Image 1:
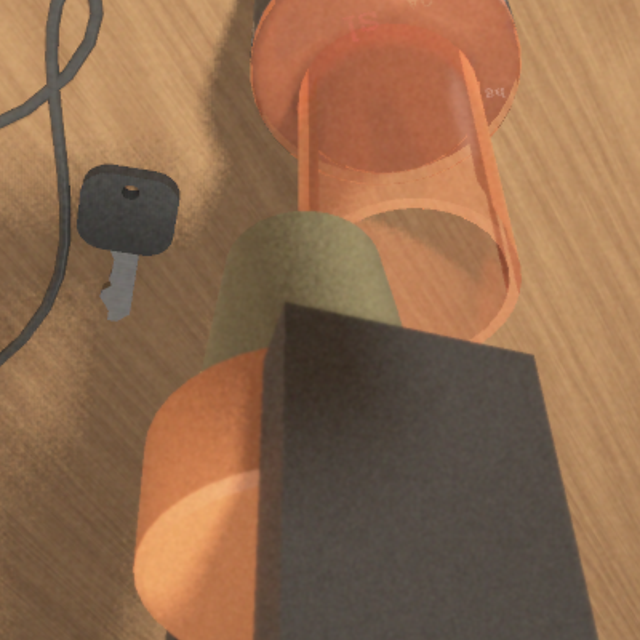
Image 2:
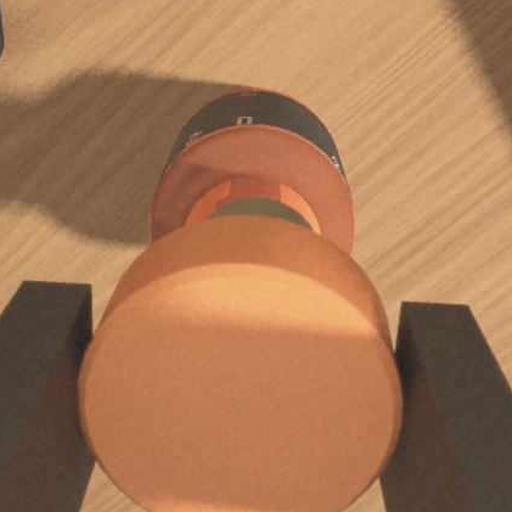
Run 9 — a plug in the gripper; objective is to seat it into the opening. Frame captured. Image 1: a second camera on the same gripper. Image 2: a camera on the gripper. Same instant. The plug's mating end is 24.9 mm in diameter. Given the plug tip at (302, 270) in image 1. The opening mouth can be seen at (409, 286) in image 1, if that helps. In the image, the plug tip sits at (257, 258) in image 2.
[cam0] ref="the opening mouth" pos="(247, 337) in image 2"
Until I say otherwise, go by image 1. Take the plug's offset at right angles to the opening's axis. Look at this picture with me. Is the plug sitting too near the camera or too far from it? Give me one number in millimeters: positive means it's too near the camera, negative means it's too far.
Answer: +5.6 mm
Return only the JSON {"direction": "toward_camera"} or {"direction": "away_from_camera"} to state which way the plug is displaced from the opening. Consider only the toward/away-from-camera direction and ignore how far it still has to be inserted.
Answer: {"direction": "toward_camera"}
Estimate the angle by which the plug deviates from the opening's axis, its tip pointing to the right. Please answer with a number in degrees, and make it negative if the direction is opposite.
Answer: -2
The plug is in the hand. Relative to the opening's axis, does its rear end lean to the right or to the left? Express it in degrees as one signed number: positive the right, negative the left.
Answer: 2
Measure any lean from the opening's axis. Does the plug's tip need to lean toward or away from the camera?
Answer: It needs to lean away from the camera.
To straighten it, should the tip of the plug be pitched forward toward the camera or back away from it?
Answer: The tip should be pitched back away from the camera.
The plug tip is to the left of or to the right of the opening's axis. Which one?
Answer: Left
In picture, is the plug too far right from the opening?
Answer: No
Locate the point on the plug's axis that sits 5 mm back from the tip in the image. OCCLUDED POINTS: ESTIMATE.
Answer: (304, 298)
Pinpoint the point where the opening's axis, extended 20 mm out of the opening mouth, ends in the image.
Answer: (422, 403)
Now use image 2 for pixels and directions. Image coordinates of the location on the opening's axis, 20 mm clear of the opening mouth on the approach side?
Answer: (244, 399)
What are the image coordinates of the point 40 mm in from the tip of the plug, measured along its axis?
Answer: (240, 400)
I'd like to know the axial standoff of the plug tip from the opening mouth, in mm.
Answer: 2.3 mm
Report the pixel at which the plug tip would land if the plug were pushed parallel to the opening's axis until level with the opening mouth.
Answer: (257, 253)
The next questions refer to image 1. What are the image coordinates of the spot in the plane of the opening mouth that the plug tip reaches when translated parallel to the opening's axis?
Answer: (302, 258)
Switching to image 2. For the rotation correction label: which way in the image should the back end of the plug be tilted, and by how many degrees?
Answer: Right, 2°
